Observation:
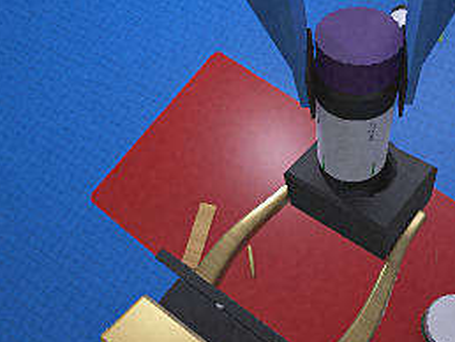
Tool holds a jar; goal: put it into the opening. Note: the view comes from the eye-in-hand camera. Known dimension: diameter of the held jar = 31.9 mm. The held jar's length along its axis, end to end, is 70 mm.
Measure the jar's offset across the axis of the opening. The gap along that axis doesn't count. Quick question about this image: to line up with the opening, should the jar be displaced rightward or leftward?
It should be displaced rightward.
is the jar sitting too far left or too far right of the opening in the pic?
too far left
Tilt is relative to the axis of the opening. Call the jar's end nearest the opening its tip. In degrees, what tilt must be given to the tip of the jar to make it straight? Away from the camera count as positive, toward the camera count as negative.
-3°
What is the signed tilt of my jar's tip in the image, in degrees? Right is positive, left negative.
-3°
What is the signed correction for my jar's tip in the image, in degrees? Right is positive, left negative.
3°
